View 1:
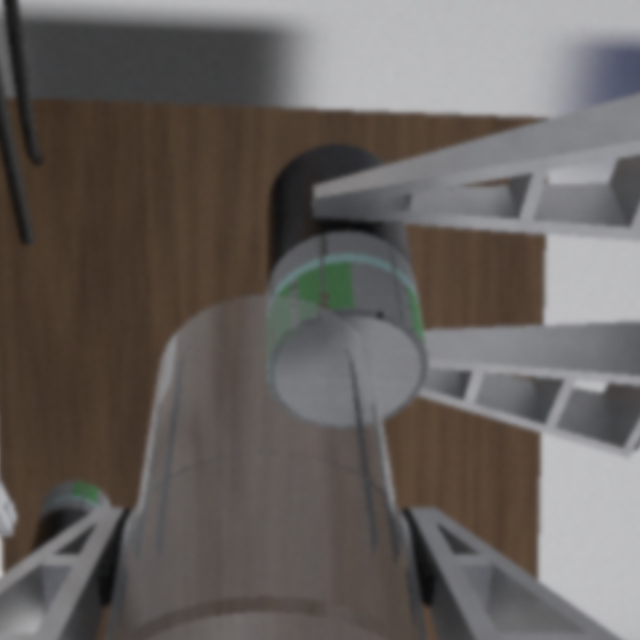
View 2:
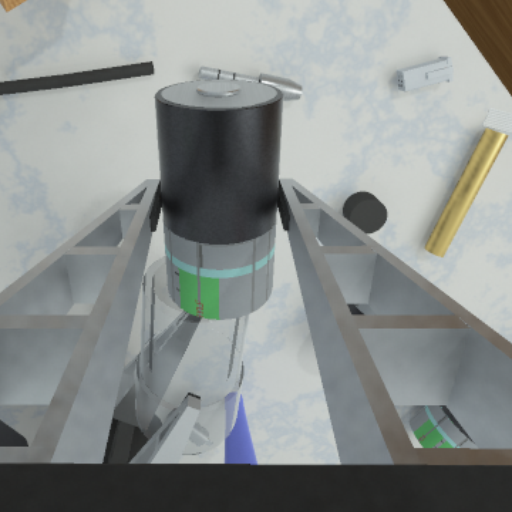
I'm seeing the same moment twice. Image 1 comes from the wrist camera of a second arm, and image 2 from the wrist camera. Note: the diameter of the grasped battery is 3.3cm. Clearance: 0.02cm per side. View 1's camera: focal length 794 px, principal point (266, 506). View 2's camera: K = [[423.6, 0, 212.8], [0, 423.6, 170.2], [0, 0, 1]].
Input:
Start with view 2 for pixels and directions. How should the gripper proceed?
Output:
Swing the grasped battery's back end 6° to the right, pivoting on its tip. Shift the grasped battery 7 mm to the left and 16 mm further from the camera. Then push it straight in.
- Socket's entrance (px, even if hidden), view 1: (266, 388)
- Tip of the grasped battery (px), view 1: (347, 374)
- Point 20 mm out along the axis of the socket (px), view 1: (266, 327)
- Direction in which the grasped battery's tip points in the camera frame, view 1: [0.00, 0.79, -0.61]
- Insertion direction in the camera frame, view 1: [0.00, 0.72, -0.69]
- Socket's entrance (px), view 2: (198, 281)
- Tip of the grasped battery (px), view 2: (220, 282)
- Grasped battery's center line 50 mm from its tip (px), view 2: (219, 132)
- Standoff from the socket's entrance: 13 mm
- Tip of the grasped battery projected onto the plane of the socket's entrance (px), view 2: (216, 315)
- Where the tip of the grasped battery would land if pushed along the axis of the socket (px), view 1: (351, 417)

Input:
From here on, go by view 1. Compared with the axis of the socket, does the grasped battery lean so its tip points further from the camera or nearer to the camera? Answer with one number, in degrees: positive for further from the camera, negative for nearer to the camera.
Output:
6

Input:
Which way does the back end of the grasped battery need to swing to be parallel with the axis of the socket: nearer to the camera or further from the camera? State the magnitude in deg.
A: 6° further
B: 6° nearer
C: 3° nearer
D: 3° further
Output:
A
